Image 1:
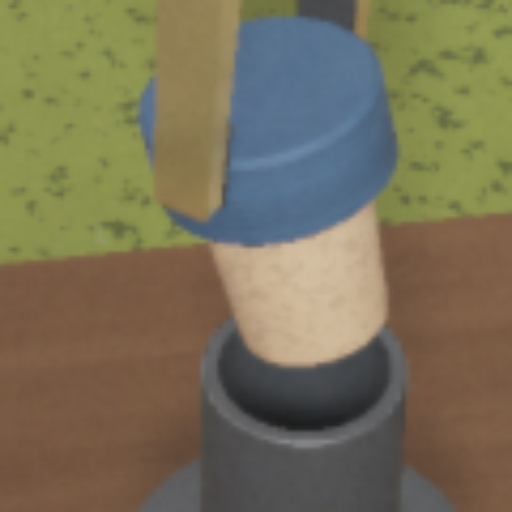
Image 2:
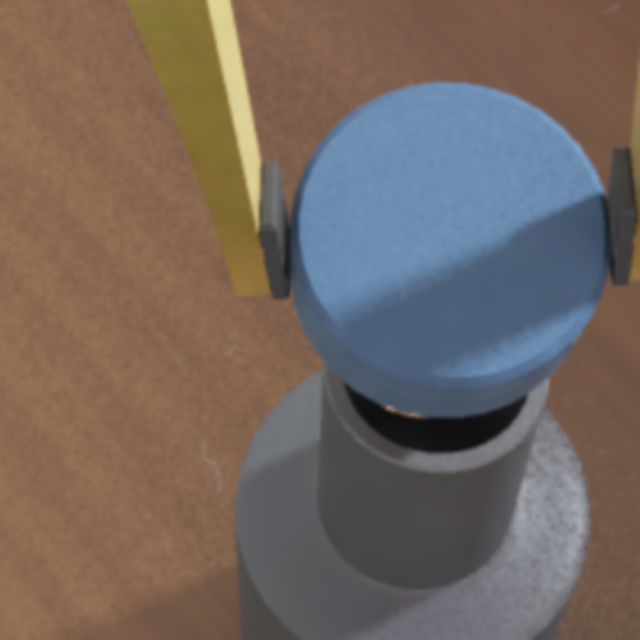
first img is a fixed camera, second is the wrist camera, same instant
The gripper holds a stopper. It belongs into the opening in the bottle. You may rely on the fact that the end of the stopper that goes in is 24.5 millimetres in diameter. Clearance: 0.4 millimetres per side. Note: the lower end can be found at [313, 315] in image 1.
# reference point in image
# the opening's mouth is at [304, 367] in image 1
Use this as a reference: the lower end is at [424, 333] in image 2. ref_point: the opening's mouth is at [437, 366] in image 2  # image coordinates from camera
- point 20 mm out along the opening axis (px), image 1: [307, 270]
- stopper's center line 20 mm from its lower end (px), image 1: [287, 207]
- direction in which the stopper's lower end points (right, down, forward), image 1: [0.17, 0.73, 0.66]
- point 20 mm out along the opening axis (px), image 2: [450, 289]
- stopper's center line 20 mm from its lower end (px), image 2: [436, 287]
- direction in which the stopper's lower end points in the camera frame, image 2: [-0.08, 0.33, 0.94]
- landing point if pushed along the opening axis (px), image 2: [419, 366]
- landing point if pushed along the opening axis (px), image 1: [312, 357]
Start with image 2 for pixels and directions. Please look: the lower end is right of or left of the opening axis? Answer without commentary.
left
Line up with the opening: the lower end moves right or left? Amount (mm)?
2.3 mm right
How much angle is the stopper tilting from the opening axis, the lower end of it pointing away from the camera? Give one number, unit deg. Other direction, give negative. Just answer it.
13
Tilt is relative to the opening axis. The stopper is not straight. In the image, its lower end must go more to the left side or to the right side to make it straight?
right
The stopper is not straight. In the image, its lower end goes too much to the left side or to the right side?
left
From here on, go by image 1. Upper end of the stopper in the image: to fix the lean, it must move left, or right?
right
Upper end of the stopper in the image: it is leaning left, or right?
left
